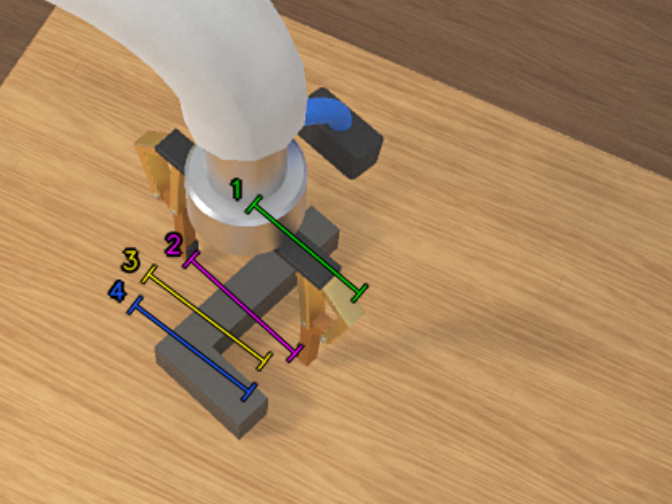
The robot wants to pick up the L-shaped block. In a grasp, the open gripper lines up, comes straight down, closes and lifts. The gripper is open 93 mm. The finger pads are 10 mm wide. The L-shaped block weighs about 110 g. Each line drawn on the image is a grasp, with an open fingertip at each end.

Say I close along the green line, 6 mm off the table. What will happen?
It's held firmly, and lifts cleanly.
